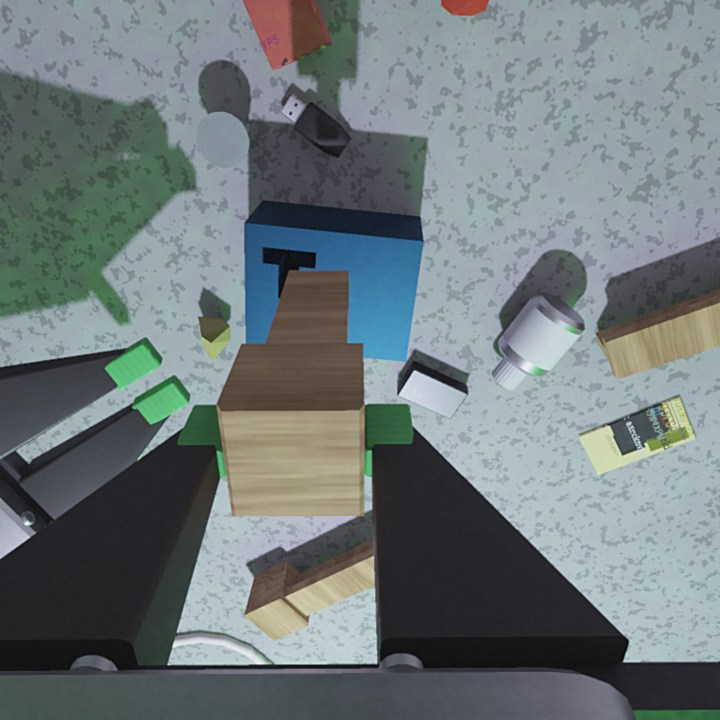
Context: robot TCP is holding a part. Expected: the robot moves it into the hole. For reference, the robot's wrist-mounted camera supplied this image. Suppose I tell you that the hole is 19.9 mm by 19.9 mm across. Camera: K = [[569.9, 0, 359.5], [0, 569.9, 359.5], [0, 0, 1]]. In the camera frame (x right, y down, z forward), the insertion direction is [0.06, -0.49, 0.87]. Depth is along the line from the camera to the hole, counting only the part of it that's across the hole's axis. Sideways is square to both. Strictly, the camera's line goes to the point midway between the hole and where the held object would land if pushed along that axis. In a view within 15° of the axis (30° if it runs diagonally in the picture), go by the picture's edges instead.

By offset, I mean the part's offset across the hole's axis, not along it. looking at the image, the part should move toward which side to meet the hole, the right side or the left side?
the left side

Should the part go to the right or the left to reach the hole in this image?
The left

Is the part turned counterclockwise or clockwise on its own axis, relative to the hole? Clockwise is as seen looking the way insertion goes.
Counterclockwise

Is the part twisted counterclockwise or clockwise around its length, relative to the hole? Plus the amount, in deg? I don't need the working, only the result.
5.2° counterclockwise

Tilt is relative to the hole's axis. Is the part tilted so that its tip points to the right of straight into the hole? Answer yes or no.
no

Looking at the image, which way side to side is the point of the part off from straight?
Left

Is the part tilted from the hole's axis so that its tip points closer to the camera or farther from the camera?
Farther

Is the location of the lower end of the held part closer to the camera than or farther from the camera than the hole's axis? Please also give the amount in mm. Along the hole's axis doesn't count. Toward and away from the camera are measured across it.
8.0 mm closer

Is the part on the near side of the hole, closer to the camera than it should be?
Yes

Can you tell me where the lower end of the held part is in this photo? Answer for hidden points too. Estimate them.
(320, 298)

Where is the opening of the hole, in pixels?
(288, 275)

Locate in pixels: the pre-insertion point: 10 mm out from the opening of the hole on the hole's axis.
(284, 285)

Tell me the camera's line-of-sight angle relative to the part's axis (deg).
21.5

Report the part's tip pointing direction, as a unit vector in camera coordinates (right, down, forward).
[-0.01, -0.46, 0.89]

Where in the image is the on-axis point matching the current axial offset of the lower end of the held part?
(275, 304)

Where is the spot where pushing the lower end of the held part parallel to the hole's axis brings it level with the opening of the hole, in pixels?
(328, 269)
